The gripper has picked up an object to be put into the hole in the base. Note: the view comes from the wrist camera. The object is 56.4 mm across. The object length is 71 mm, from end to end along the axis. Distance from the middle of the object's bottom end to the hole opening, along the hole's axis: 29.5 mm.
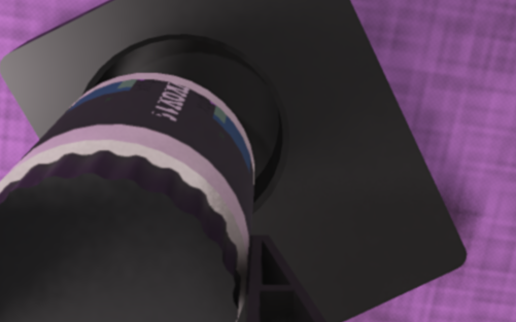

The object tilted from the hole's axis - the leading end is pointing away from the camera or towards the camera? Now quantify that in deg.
2° towards
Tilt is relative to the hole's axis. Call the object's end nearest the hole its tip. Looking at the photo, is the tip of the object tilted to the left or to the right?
To the right.
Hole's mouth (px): (182, 140)
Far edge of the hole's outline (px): (159, 231)
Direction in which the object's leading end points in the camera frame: [0.00, -0.25, 0.97]
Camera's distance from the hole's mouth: 23.6 cm
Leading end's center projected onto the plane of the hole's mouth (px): (162, 137)
